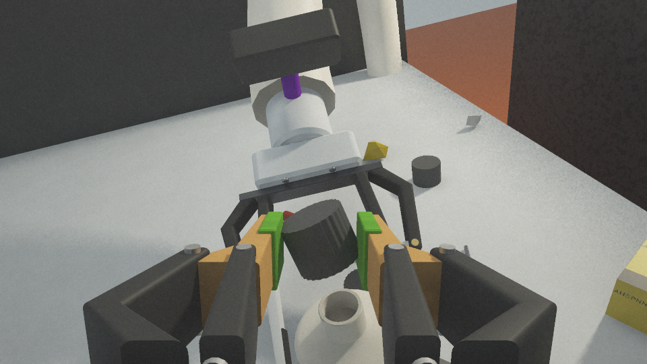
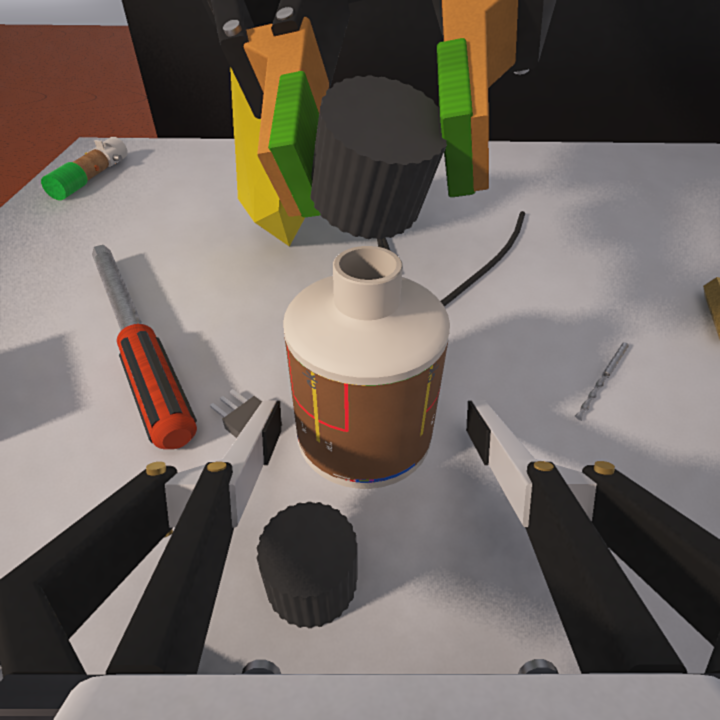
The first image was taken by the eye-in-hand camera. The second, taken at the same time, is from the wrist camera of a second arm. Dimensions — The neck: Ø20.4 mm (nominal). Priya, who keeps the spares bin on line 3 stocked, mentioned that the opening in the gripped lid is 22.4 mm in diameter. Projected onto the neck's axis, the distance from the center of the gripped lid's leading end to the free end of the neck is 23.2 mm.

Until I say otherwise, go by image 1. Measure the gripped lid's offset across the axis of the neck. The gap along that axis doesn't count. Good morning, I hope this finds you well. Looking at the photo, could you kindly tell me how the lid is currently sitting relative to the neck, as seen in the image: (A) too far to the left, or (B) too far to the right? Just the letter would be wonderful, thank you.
B
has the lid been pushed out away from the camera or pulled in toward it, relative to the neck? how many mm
pushed out away from the camera, 5.4 mm
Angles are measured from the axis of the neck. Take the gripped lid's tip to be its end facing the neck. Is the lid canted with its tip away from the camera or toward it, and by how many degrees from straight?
Tip toward the camera, 19°
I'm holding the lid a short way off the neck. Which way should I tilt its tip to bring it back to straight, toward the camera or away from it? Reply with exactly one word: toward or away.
away
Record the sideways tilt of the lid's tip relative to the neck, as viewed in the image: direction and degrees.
Right, 9°
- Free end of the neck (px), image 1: (340, 305)
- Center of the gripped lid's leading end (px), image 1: (330, 260)
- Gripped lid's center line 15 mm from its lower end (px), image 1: (316, 230)
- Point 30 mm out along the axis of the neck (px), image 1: (326, 257)
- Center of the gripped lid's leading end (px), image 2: (365, 196)
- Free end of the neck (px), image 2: (367, 263)
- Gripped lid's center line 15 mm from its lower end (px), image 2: (379, 145)
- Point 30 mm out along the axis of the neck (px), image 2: (369, 160)
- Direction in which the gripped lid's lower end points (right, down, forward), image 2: [-0.19, 0.47, 0.86]
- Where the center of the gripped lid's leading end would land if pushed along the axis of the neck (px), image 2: (364, 274)
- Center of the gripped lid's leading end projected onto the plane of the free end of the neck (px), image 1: (340, 295)
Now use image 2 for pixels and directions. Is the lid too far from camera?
No
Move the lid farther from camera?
Yes
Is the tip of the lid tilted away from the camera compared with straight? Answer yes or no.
yes
